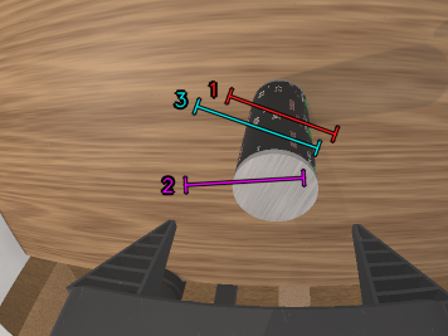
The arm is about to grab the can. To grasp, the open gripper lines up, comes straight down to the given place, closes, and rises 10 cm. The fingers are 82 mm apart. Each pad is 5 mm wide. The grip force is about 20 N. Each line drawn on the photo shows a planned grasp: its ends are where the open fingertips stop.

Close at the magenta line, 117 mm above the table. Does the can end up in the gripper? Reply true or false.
false
